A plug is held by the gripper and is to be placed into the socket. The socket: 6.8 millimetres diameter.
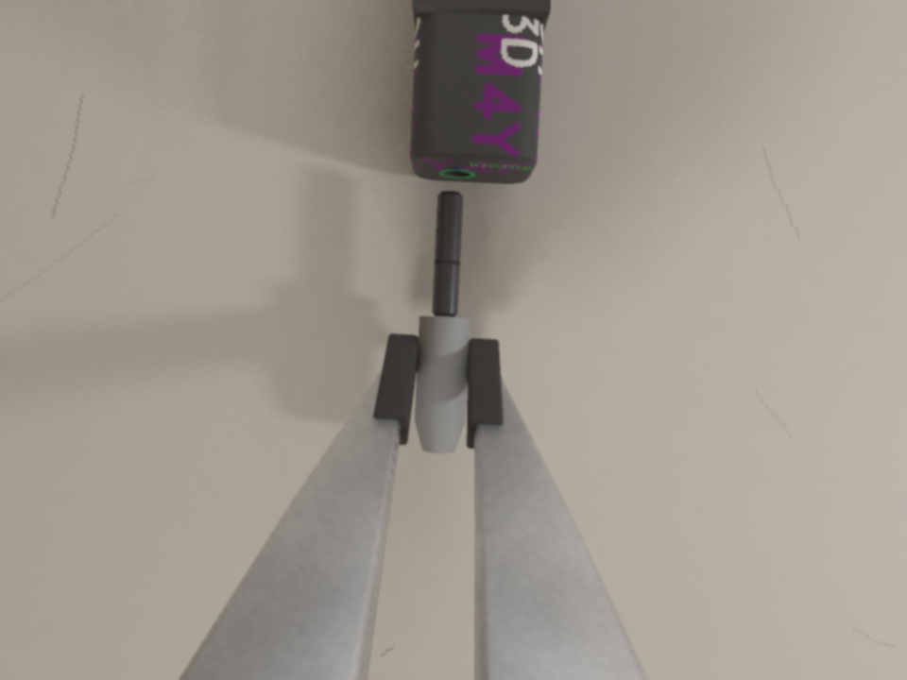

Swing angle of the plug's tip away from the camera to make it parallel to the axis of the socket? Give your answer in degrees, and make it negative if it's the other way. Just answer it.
0
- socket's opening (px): [456, 173]
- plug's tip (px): [450, 192]
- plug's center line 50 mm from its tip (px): [440, 399]
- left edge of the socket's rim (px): [443, 173]
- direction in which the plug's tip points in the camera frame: [0.05, -1.00, -0.02]
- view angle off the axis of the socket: 77°
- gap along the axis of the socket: 5.3 mm
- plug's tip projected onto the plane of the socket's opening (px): [451, 170]
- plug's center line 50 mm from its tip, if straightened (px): [440, 399]
